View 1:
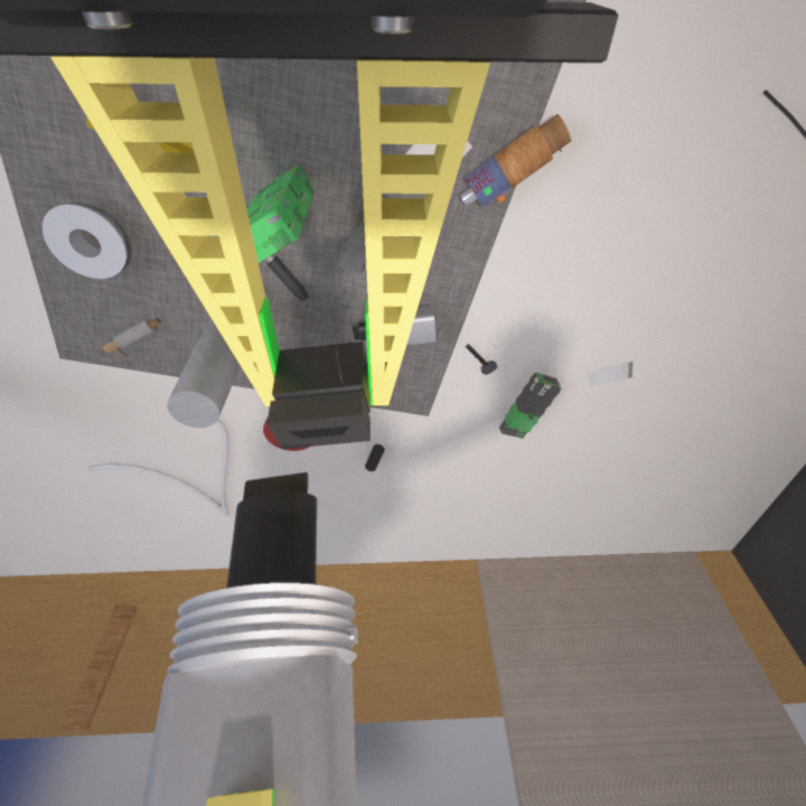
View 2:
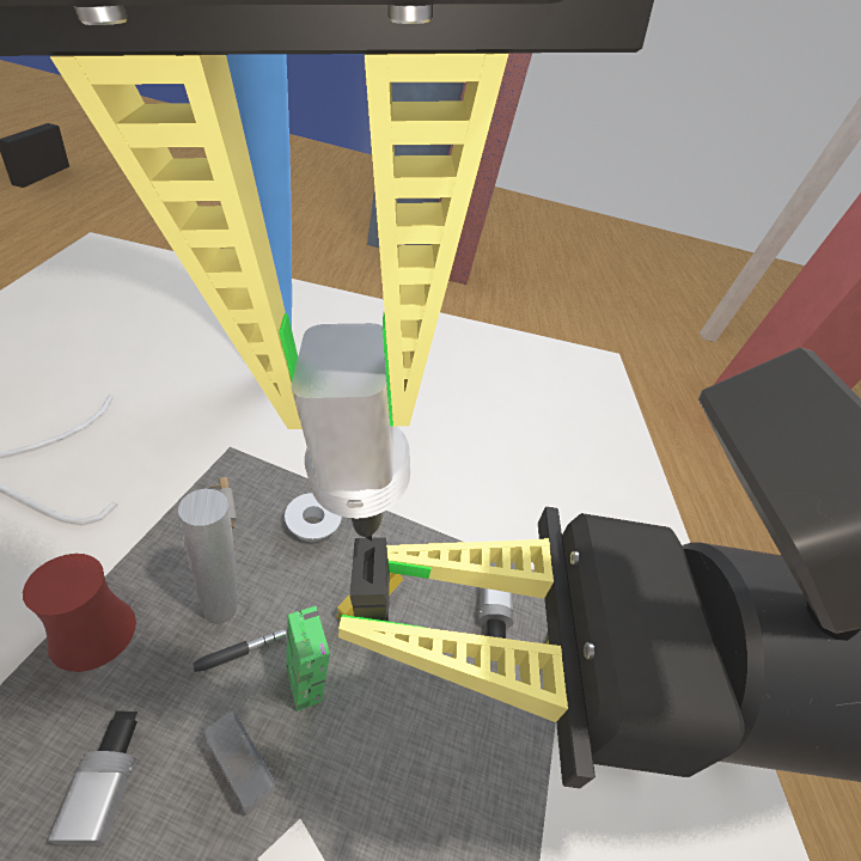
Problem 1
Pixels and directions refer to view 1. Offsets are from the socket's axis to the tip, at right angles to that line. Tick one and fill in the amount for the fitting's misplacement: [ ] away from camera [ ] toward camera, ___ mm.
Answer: Away from camera, 2.2 mm
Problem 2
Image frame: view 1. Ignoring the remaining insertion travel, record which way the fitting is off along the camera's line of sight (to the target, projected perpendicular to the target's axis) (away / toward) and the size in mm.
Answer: Away, 2.2 mm
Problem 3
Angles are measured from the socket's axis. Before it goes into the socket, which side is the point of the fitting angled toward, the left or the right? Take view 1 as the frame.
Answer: It's angled toward the left.
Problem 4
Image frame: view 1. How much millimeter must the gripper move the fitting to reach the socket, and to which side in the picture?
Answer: 7.8 mm to the right
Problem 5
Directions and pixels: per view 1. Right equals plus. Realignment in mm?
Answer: 7.8 mm
